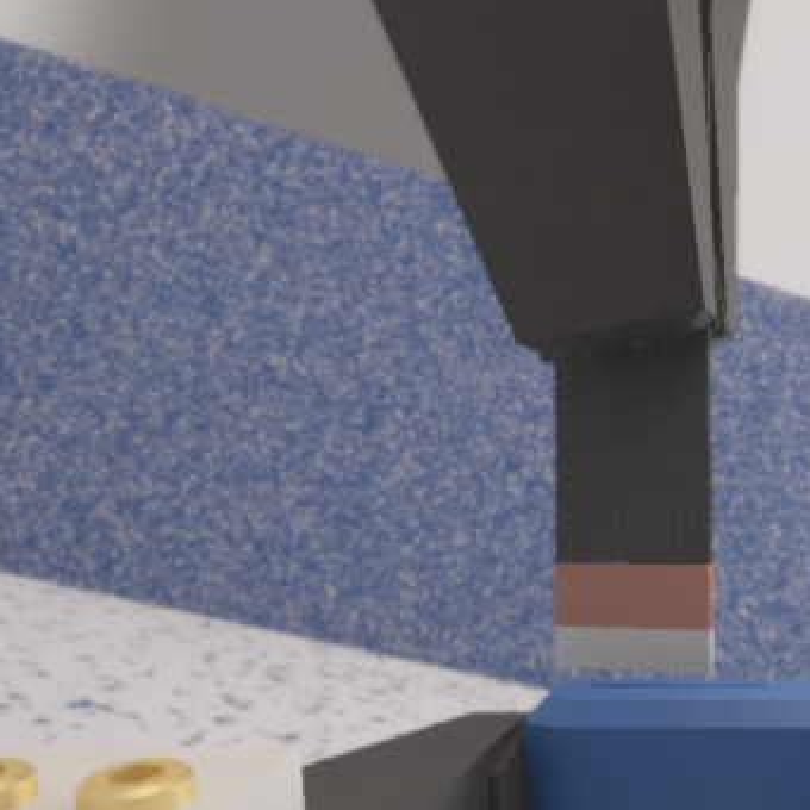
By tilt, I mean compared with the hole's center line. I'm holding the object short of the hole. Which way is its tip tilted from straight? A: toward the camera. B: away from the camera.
A

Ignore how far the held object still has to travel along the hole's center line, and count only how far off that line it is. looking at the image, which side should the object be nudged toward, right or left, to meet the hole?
right
